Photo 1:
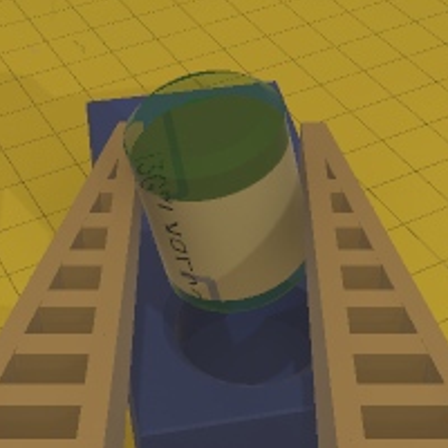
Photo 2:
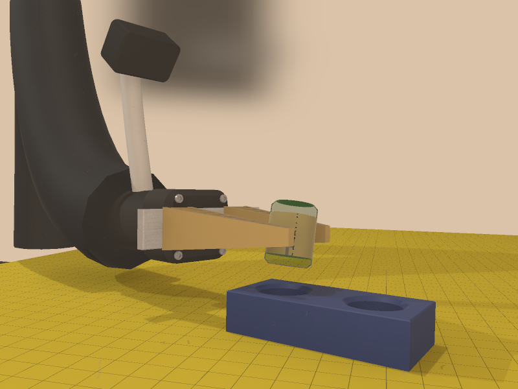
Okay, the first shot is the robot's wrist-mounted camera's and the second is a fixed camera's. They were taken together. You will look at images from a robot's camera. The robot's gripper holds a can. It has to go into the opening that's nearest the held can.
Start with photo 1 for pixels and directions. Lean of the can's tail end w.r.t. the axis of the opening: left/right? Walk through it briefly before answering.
Bottom at (241, 263)
30 mm back along its center line: (201, 117)
If it were straight, that would be at (243, 109)
The difference has a component of 42.2 px left
At about 7.08 px/mm, that's 42.2 / 7.08 = 6.0 mm
Its tail end leans asin(6.0 / 30) = 12° that way, so its bottom points right
Answer: Left
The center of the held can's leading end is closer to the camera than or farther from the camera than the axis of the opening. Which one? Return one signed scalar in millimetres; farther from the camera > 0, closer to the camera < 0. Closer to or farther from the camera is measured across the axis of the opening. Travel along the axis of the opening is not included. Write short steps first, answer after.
Photo 1: bottom at (241, 263), opening at (250, 317)
Photo 2: bottom at (287, 265), opening at (283, 289)
Let g be the gap along the axis, d the offset away from photo 1's camera, and s the offset to the right in photo 1
s ≈ -1.5 mm
In photo 1 it looks 8.3 mm out along the axis: 0.69 g + 0.73 d = 8.3
In photo 2 it looks 11.4 mm out along the axis: 0.98 g - 0.13 d - 0.15 s = 11.4
Solving: g = 11.5 mm, d = 0.5 mm
Answer: +0.5
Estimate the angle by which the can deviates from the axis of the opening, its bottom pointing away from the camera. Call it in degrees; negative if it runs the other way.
+2
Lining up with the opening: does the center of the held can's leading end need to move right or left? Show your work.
Bottom at (241, 263), opening at (250, 317)
Gap along the axis ≈ 11.5 mm
Pushed straight in, it lands at (241, 314)
Its miss has a component of 9.3 px left
Scale that way ≈ 6.09 px/mm
Offset = 9.3 / 6.09 = 1.5 mm
Answer: Right
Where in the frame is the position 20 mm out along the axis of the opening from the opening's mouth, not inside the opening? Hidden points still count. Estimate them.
(252, 226)
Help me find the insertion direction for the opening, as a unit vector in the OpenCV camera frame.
[0.00, 0.80, 0.60]
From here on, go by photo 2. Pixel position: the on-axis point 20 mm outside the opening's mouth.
(284, 248)
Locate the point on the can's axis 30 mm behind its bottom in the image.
(294, 205)
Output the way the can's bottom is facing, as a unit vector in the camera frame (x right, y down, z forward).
[-0.14, 0.98, -0.15]
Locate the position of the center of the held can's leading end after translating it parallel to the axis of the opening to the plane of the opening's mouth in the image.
(286, 289)
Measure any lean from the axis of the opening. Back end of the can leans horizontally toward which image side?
Right
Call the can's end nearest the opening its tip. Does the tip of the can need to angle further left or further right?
Further right
